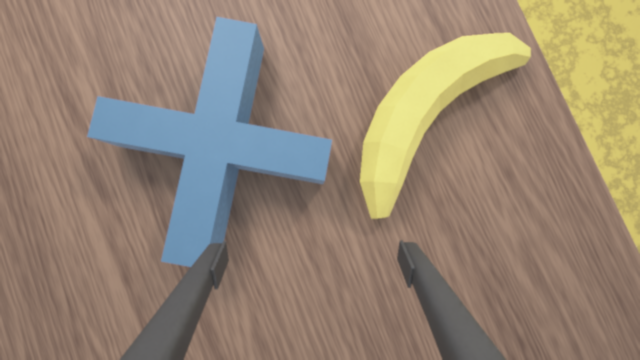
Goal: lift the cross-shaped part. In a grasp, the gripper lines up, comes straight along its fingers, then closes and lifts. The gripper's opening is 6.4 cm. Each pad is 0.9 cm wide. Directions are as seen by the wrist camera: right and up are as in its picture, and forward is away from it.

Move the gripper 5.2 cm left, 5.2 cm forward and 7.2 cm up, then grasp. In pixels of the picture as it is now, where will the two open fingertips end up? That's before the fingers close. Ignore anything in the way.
(160, 95) and (278, 96)

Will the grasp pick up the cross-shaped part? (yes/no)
no

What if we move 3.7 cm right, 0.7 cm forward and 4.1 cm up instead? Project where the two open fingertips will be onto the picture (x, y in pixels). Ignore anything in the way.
(327, 143) and (486, 143)

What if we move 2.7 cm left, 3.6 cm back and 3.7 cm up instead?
(76, 139) and (329, 139)

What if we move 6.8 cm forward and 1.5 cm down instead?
(262, 248) and (368, 248)

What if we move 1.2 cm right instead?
(260, 250) and (430, 249)

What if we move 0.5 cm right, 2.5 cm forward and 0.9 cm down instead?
(256, 257) and (396, 256)

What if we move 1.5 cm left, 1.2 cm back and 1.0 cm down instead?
(173, 287) and (363, 286)

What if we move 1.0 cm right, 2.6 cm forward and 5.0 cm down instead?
(265, 345) and (404, 344)

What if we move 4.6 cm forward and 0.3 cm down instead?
(254, 236) and (375, 236)
